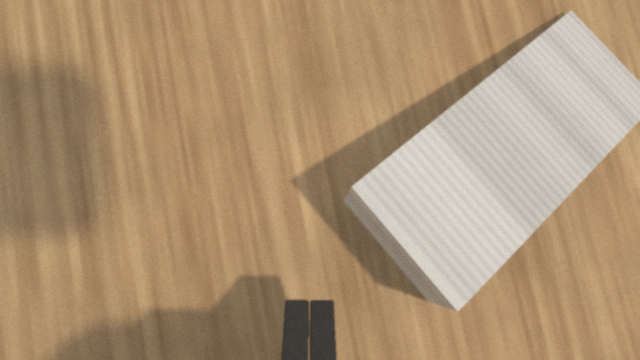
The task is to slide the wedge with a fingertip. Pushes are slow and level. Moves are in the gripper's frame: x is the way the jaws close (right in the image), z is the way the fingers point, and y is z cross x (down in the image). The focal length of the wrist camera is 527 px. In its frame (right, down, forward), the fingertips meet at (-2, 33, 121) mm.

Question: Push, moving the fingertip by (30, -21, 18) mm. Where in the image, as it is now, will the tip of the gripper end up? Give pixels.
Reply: (434, 203)

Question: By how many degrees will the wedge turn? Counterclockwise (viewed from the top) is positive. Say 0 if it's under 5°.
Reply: 0
